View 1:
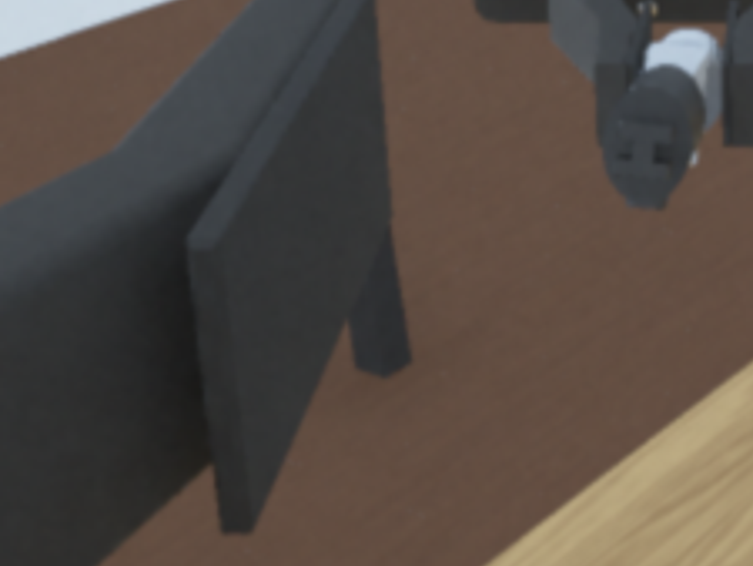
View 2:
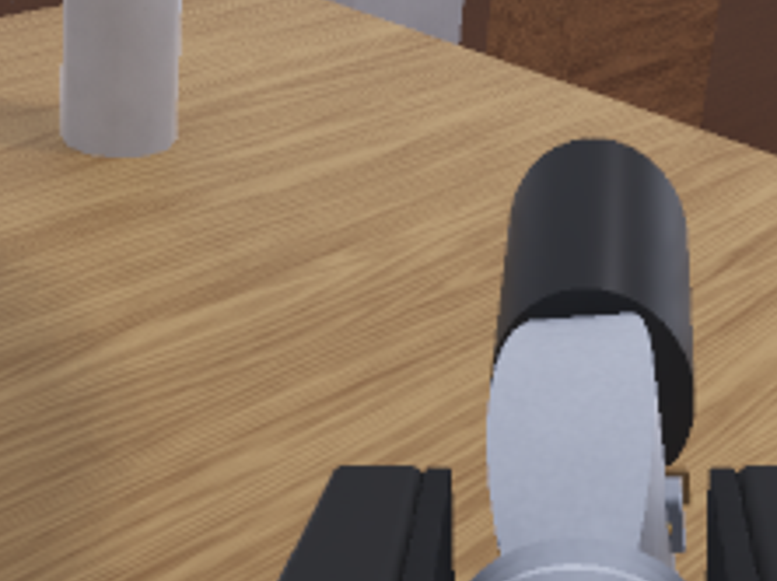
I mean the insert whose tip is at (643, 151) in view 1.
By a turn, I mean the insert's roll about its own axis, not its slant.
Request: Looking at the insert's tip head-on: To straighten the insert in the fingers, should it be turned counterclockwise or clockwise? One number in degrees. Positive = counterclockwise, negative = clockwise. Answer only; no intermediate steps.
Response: +6.3
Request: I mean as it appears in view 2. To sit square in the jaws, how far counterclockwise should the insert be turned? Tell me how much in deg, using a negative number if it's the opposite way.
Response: -6.3
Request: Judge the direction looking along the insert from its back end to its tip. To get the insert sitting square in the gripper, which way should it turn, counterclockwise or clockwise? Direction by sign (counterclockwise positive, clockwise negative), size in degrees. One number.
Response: -6.3
